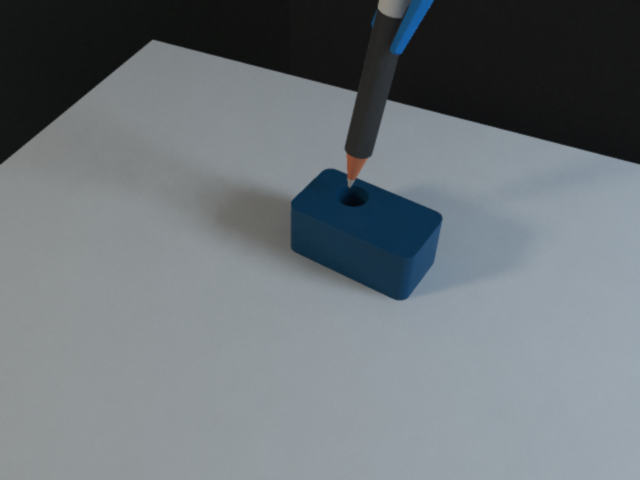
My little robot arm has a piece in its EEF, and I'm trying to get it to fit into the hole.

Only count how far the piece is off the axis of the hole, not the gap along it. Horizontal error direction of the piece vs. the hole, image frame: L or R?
L
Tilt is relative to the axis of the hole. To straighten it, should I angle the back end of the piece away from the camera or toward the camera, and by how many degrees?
Toward the camera, 3 degrees
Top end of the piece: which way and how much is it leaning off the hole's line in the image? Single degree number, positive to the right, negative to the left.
8°
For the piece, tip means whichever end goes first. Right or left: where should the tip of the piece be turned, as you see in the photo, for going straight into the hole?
right
